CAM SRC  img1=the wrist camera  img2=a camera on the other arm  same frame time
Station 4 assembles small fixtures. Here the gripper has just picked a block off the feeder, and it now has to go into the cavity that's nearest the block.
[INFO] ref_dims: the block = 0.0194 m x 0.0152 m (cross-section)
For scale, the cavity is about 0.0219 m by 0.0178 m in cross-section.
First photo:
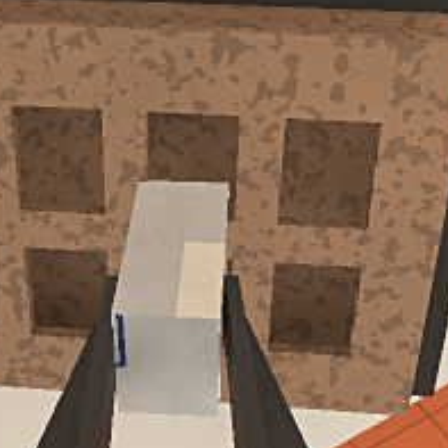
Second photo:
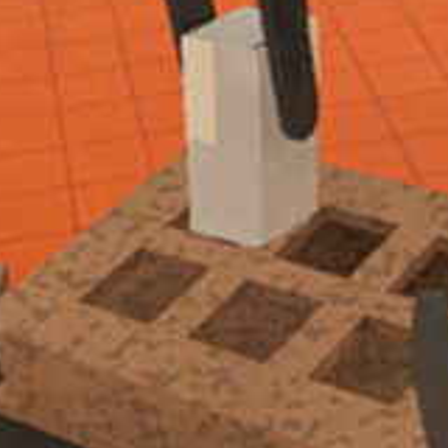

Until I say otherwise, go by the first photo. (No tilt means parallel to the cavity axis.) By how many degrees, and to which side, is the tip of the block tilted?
3° to the left
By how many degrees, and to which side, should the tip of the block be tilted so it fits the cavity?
3° to the right
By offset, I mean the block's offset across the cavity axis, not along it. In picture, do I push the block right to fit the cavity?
No
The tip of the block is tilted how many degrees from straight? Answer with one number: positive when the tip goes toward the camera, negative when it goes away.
+7°
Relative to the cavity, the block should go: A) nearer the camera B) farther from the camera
A
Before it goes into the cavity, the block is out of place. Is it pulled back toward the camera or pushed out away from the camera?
Pushed out
